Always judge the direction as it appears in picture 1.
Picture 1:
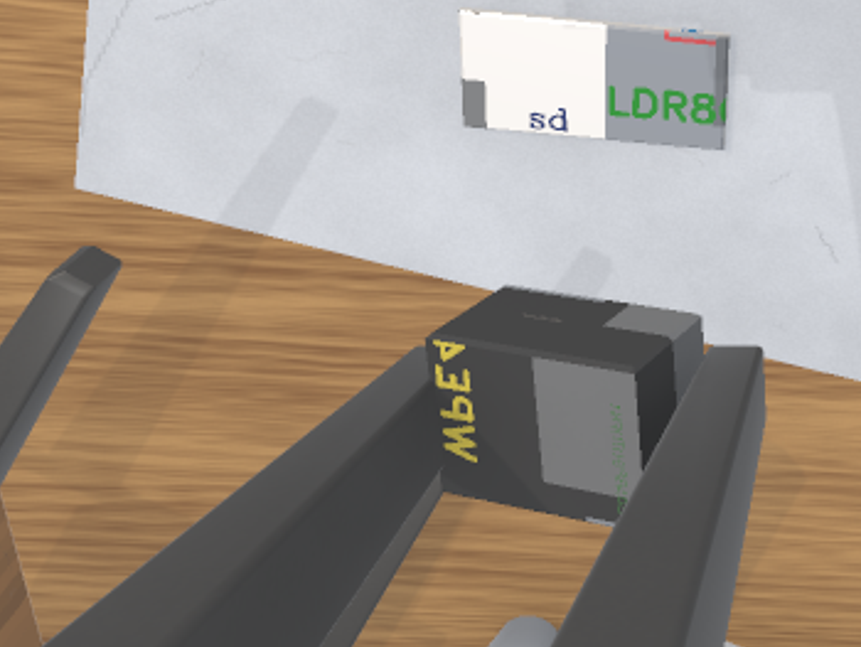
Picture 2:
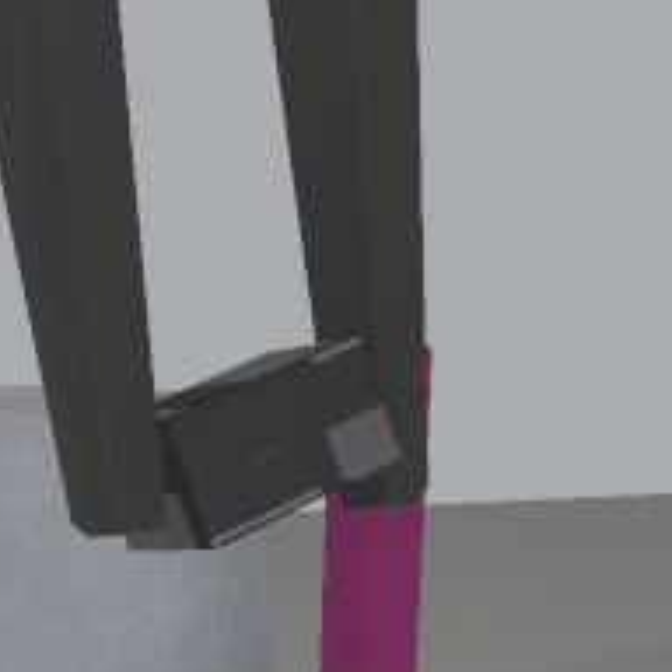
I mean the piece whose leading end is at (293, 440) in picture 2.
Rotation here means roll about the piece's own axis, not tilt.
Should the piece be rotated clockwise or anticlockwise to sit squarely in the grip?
anticlockwise
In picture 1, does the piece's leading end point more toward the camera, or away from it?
away
